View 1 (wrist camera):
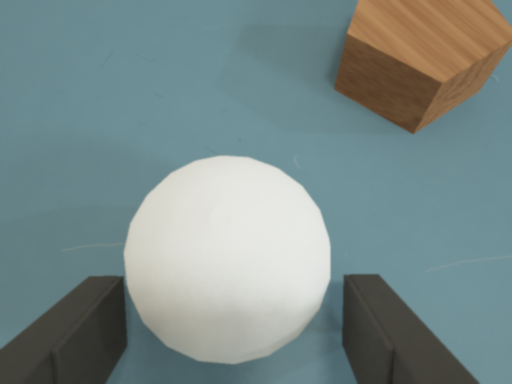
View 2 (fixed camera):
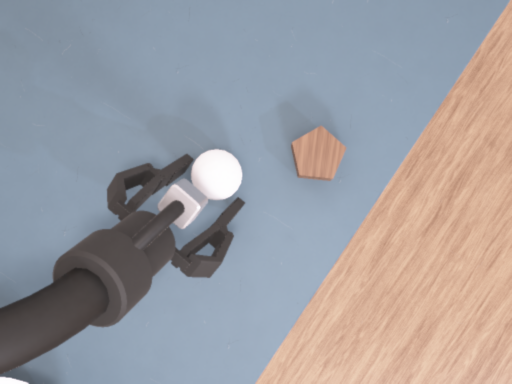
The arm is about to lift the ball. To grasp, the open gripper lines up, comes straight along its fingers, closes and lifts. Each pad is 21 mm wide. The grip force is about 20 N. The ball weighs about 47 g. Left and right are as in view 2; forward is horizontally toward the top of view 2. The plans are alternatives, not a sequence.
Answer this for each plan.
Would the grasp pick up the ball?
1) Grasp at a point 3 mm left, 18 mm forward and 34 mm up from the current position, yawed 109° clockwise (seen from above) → No.
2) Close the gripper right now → Yes.
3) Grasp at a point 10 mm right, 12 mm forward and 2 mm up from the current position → Yes.
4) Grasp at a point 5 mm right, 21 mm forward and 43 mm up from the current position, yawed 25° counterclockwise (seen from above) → No.
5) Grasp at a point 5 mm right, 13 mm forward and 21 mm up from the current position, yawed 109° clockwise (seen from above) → Yes.
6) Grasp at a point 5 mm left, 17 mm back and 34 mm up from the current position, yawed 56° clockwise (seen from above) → No.
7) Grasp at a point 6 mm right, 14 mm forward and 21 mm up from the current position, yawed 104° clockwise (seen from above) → Yes.
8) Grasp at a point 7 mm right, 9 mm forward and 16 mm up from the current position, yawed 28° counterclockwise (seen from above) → Yes.
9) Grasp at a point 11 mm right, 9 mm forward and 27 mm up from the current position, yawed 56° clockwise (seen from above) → Yes.
